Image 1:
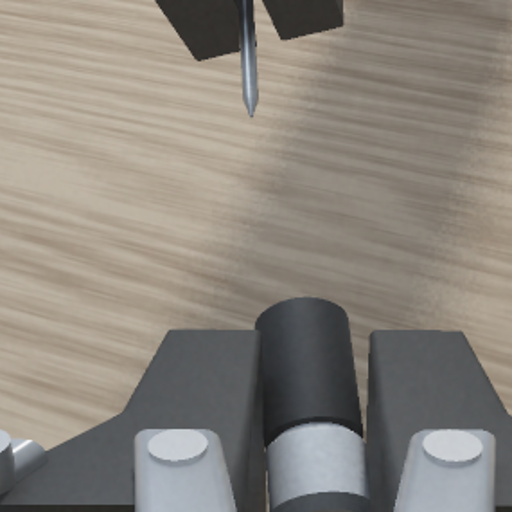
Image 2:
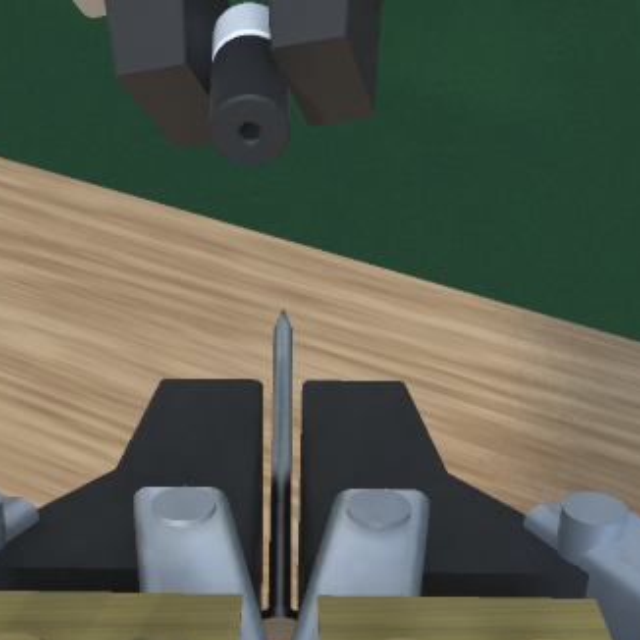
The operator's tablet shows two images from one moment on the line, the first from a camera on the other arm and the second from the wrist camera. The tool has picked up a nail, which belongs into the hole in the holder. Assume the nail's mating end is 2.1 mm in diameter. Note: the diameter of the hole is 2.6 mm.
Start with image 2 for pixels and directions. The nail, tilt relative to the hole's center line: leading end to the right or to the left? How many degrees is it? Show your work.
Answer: Leading end at [283, 310]
30 mm back along its center line: [280, 537]
If it were straight, that would be at [289, 532]
The difference has a component of 8.7 px to the left
At about 10.76 px/mm, that's 8.7 / 10.76 = 0.8 mm
Its tail end leans asin(0.8 / 30) = 2° that way, so its leading end points to the right
Answer: 2° right
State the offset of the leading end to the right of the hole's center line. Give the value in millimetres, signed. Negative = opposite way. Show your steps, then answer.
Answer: Leading end at [283, 310], hole at [249, 133]
Gap along the axis ≈ 32.1 mm
Pushed straight in, it lands at [278, 139]
Its miss has a component of 28.8 px to the right
Scale that way ≈ 7.82 px/mm
Offset = 28.8 / 7.82 = 3.7 mm
Answer: 3.7
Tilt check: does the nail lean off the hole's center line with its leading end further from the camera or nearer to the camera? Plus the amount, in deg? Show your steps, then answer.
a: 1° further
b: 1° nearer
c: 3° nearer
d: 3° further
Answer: If it were straight, the nail would be seen about 43° from end-on
It's seen about 44° from end-on
Its tail end leans 44 - 43 = 1° further from the camera, so its leading end points nearer to the camera
Answer: b
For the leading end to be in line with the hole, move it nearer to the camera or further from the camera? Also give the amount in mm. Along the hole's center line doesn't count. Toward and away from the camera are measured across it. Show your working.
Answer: Image 2: leading end at [283, 310], hole at [249, 133]
Image 1: leading end at [251, 117], hole at [301, 322]
Let g be the gap along the axis, d the offset away from image 2's camera, and s the offset to the right in image 2
s ≈ 3.7 mm
In image 2 it looks 18.5 mm out along the axis: 0.55 g + 0.83 d - 0.02 s = 18.5
In image 1 it looks 26.1 mm out along the axis: 0.84 g - 0.53 d - 0.1 s = 26.1
Solving: g = 32.2 mm, d = 1.1 mm
Answer: 1.1 mm nearer
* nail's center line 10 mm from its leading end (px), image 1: [248, 60]
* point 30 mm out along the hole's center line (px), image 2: [249, 291]
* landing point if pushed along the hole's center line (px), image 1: [271, 333]
